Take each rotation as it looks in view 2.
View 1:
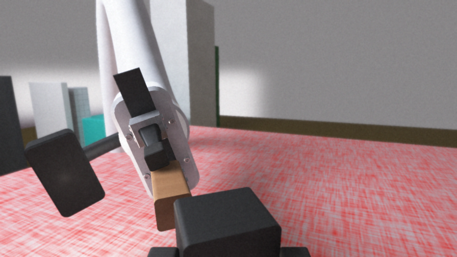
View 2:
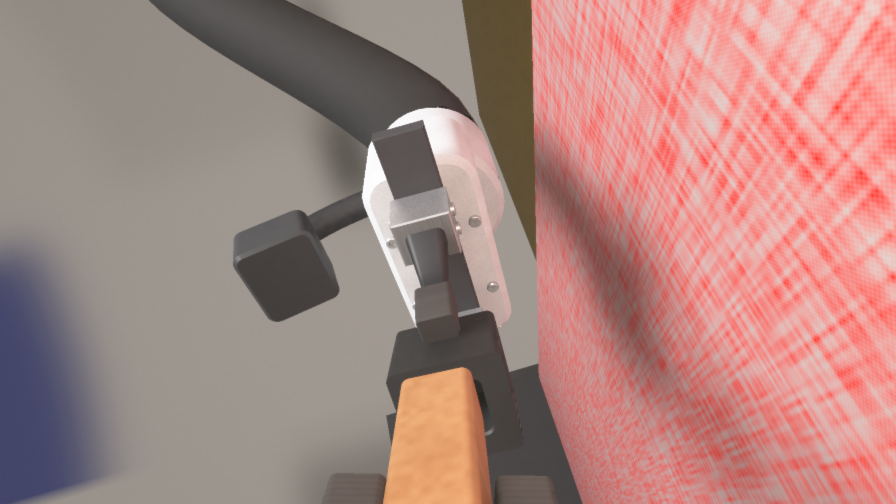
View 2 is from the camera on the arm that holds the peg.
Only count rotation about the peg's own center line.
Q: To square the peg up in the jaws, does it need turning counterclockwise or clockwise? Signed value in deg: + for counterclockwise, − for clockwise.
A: -15
